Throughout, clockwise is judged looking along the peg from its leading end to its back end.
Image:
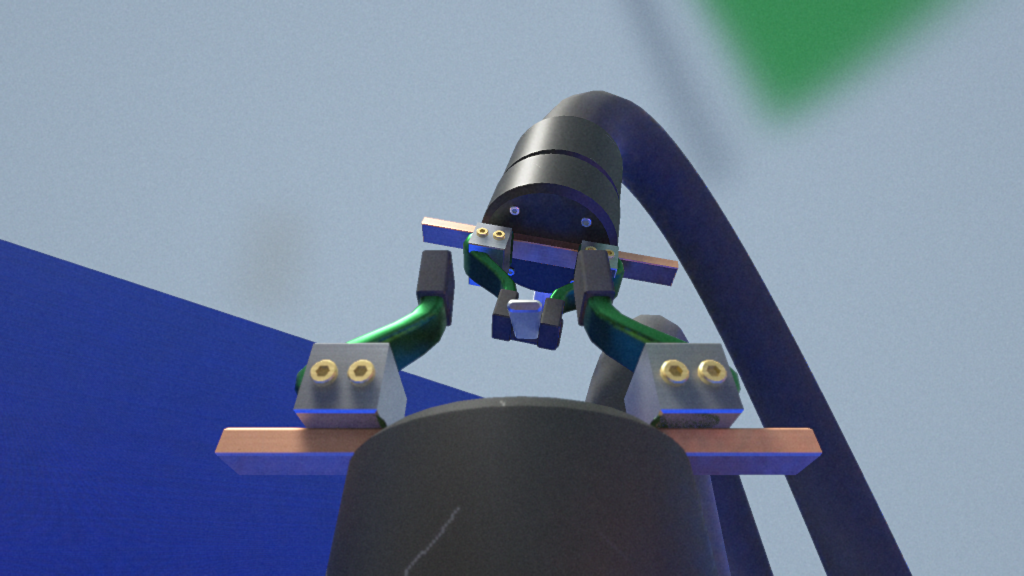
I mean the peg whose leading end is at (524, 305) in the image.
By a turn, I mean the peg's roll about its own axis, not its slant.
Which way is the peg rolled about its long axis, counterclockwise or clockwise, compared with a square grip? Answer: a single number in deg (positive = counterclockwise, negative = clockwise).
11
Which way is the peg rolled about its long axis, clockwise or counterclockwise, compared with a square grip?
counterclockwise
